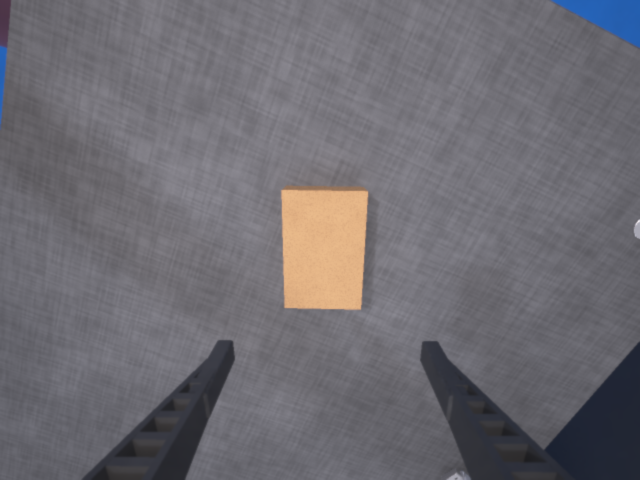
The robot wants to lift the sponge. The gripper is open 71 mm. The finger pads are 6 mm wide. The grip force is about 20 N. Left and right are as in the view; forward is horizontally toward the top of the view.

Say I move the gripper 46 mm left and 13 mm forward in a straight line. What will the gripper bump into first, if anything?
Nothing
